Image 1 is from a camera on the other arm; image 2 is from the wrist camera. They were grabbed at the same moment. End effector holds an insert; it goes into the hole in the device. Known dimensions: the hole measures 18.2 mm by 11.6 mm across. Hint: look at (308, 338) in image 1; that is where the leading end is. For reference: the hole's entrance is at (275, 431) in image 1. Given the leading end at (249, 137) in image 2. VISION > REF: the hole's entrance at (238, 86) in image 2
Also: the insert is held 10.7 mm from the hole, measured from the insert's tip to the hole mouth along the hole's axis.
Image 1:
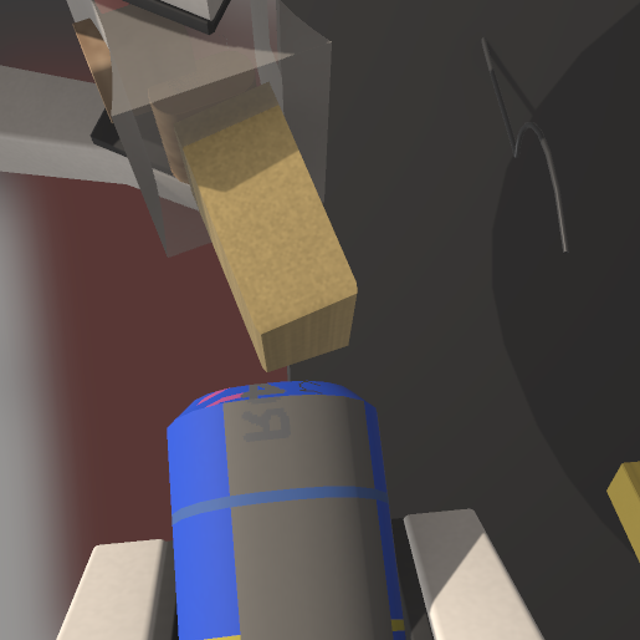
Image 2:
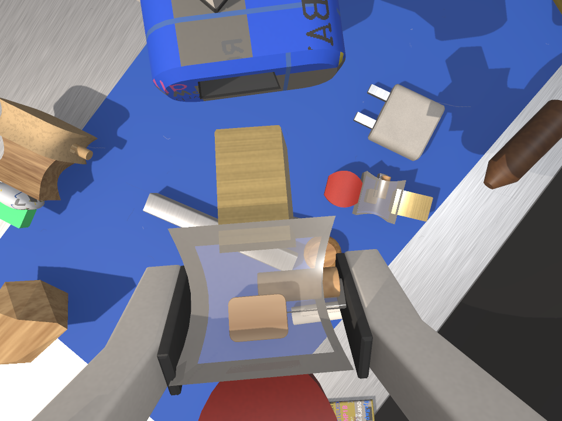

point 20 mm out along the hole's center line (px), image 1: (260, 264)
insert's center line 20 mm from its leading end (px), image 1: (245, 186)
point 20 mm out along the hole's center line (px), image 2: (251, 176)
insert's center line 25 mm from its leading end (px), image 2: (256, 243)
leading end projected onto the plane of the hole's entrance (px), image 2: (242, 91)
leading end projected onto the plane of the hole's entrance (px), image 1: (318, 428)
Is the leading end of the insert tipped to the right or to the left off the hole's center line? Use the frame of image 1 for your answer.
right
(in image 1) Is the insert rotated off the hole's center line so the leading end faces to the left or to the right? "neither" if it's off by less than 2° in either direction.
right
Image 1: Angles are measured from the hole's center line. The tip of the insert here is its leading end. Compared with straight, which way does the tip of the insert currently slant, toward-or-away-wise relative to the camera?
Away from the camera
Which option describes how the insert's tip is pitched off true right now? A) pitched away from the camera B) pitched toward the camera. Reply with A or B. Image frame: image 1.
A
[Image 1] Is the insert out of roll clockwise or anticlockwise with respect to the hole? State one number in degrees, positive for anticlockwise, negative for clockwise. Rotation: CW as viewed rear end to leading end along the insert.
0.0
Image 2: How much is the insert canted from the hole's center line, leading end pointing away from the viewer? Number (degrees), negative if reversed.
16.0
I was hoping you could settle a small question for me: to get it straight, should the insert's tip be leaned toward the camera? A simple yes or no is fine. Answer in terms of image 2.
Yes
